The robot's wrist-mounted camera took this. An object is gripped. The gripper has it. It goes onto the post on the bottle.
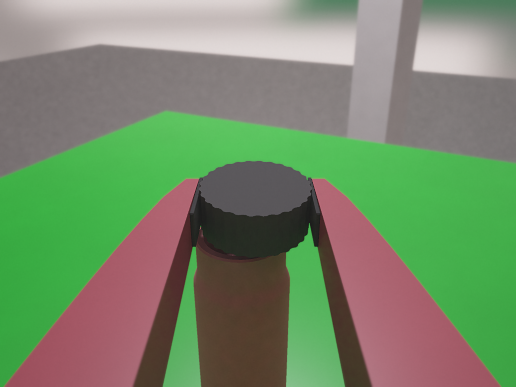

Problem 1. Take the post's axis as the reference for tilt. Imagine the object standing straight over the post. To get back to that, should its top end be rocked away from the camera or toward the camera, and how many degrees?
Away from the camera, 5 degrees.

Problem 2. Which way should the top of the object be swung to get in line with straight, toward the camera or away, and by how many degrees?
Away from the camera, 5°

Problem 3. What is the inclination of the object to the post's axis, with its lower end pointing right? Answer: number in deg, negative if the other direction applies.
-1

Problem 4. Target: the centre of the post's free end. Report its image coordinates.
[241, 235]

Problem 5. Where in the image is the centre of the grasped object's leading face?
[255, 224]

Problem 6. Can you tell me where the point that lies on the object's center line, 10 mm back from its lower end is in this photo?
[255, 199]

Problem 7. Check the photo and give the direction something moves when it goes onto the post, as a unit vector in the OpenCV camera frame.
[0.00, 0.90, 0.43]

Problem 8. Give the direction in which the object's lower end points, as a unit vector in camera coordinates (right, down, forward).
[-0.01, 0.86, 0.51]

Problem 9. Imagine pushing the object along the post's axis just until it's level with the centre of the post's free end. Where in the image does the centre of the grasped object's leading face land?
[255, 235]
